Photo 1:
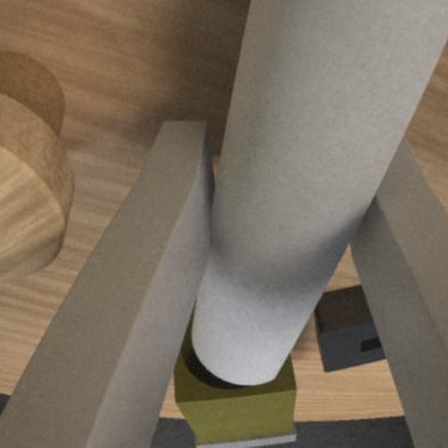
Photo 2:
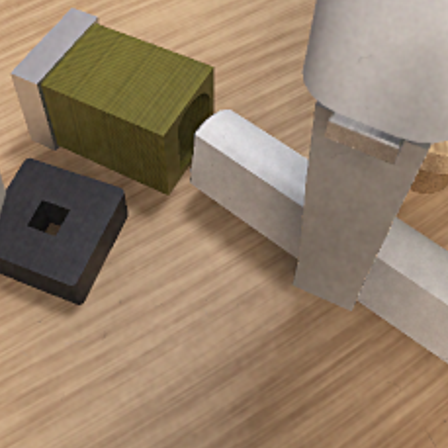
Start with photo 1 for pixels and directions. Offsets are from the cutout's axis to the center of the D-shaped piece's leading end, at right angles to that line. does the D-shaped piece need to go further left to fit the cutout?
yes
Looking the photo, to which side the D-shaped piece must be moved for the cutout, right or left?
Left
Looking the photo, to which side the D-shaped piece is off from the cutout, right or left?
Right
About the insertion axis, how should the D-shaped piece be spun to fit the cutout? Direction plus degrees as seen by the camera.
CCW 8°
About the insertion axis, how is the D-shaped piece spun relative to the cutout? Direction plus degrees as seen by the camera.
CW 8°
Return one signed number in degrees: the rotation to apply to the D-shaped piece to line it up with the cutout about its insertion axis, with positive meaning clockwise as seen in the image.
-8
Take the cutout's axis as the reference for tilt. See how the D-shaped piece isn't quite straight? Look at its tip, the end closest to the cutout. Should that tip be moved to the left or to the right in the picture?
Right
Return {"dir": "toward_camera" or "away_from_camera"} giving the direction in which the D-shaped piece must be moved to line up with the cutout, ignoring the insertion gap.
{"dir": "away_from_camera"}
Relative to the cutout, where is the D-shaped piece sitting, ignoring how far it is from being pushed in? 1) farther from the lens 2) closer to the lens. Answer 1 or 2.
2
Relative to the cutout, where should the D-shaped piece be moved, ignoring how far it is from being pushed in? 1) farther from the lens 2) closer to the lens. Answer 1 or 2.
1
